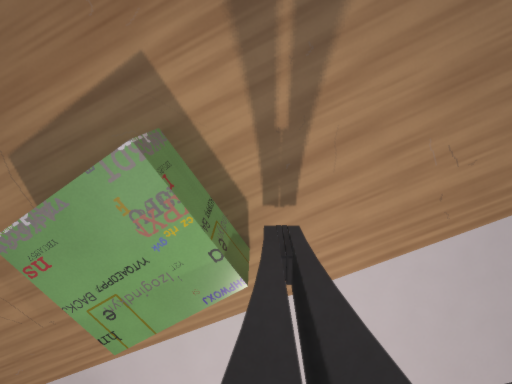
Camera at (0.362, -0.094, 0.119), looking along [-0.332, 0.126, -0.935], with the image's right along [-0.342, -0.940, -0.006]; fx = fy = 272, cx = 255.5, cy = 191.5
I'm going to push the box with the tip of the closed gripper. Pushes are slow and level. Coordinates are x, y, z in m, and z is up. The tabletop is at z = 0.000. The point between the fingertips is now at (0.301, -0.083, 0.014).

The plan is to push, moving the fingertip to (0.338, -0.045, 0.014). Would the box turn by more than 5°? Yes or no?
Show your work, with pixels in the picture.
The push goes from (281, 236) to (164, 191).
In the picture, it goes mostly left.
The center of mass is at (135, 246).
The push's line passes above the center of mass.
Pushing left, above the center of mass, turns it counterclockwise.
Answer: Yes

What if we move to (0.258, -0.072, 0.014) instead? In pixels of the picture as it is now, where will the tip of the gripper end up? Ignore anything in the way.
(287, 314)
